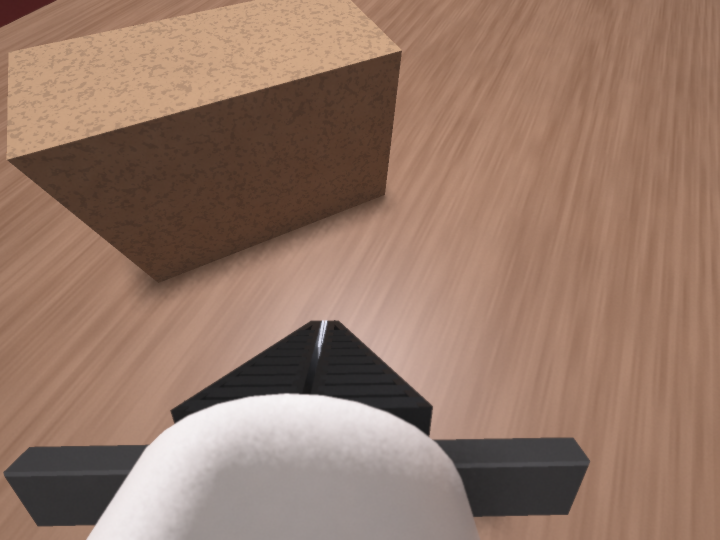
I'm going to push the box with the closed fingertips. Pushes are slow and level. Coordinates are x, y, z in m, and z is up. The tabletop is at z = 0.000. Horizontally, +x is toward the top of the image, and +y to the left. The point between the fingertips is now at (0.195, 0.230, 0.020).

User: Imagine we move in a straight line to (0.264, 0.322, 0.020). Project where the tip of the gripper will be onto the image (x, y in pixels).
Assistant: (125, 184)

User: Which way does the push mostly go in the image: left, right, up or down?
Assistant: left

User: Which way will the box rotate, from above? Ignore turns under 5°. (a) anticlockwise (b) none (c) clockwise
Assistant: c

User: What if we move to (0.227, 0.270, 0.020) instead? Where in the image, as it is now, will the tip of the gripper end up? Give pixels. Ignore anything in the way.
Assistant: (227, 255)
